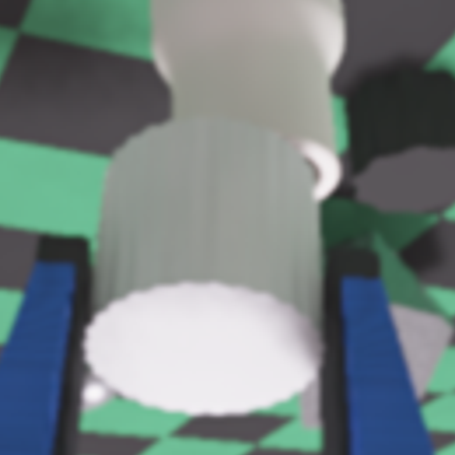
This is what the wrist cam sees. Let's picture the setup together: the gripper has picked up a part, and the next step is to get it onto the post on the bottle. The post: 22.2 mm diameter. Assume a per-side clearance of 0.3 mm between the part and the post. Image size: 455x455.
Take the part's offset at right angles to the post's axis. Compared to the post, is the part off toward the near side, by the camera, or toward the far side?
Toward the near side, 7 mm.
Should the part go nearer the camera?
No
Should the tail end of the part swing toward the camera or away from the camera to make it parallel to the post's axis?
Away
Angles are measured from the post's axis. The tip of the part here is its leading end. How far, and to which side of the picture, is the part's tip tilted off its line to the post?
3° to the right
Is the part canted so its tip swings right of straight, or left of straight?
Right
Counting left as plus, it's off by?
6 mm
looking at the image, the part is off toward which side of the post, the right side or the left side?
the left side
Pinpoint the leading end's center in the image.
(210, 190)
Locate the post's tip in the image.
(256, 180)
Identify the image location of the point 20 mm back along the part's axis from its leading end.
(205, 322)
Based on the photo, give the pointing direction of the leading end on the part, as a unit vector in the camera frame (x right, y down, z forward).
[0.03, -0.74, 0.67]
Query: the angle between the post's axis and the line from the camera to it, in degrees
61 degrees
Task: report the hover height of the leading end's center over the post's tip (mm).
5 mm
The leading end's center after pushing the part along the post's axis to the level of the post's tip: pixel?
(208, 157)
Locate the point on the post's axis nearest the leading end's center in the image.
(258, 212)
